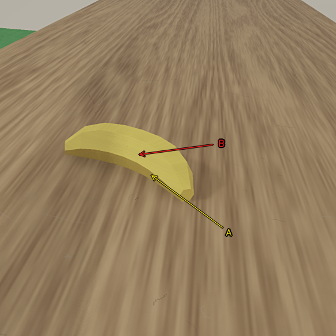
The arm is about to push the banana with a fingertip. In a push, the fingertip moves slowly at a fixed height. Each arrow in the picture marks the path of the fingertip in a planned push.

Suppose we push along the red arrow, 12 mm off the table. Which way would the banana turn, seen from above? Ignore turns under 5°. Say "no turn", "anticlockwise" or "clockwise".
clockwise
